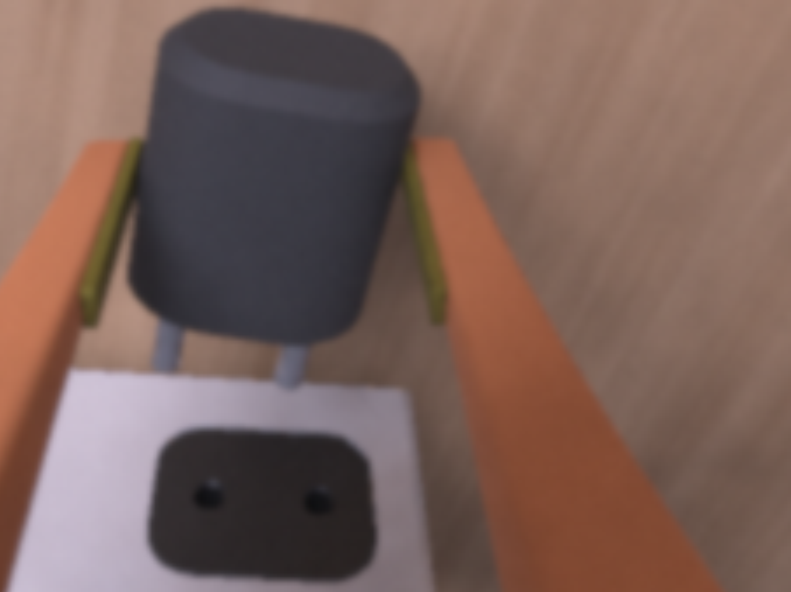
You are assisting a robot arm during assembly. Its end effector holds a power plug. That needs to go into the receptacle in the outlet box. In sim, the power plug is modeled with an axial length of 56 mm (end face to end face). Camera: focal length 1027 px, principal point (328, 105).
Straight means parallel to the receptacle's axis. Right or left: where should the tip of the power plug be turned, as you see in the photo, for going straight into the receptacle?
right
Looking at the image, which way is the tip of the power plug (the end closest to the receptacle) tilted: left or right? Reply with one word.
left
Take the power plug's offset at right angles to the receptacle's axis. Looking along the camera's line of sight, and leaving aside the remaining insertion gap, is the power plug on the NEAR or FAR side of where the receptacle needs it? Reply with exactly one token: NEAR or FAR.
NEAR
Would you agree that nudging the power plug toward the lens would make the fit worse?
Yes
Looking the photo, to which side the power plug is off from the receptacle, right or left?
Left
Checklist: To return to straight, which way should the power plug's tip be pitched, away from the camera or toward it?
The tip should be pitched 3° away from the camera.
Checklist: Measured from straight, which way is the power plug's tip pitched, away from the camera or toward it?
The tip is pitched 3° toward the camera.
